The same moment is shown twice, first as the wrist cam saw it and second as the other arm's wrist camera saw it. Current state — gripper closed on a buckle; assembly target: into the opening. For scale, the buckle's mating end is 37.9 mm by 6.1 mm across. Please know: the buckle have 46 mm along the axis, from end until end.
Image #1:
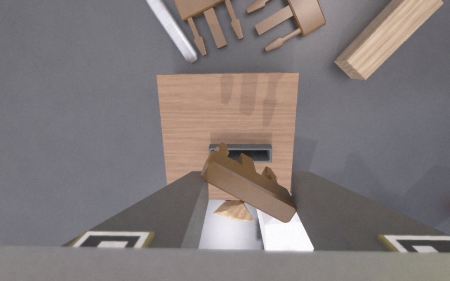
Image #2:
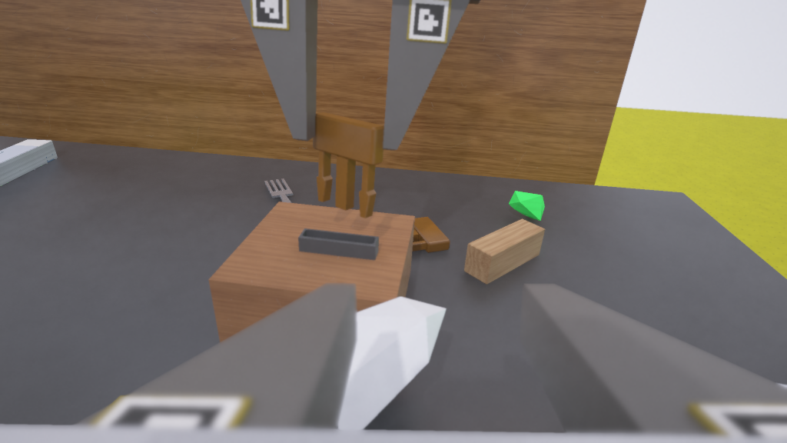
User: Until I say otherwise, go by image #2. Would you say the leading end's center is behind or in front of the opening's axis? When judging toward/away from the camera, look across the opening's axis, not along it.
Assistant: Behind

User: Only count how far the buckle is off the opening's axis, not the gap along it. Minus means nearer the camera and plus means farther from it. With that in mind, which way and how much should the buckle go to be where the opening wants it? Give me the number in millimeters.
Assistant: -3 mm

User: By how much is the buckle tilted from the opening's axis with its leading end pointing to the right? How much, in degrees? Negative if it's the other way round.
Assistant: -2

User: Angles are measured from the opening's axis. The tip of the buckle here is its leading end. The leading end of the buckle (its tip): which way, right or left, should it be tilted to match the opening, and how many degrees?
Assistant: Right, 2°

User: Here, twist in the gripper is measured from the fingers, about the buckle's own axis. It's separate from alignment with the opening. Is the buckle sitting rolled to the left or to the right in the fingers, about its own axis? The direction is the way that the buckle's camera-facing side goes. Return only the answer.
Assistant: Left

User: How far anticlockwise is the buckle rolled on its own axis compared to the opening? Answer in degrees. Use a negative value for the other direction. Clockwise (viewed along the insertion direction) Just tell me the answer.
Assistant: -29

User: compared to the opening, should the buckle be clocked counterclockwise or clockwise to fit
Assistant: counterclockwise

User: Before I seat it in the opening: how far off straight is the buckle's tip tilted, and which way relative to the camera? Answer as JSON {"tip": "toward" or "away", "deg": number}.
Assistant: {"tip": "toward", "deg": 4}

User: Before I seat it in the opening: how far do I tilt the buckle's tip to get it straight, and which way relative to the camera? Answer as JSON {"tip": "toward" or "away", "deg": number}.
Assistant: {"tip": "away", "deg": 4}
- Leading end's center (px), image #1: [244, 159]
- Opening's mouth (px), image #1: [240, 155]
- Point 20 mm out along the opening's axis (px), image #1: [240, 167]
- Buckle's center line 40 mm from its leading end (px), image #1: [248, 187]
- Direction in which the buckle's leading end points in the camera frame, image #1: [0.04, -0.21, 0.98]
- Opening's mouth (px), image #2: [338, 236]
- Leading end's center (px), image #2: [344, 207]
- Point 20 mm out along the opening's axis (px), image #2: [338, 203]
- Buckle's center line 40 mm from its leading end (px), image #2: [347, 132]
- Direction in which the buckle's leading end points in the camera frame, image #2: [-0.08, 0.92, 0.39]
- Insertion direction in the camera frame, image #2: [-0.04, 0.88, 0.47]
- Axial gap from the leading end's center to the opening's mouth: 16 mm
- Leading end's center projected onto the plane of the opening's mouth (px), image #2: [344, 234]
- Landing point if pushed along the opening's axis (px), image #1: [243, 150]
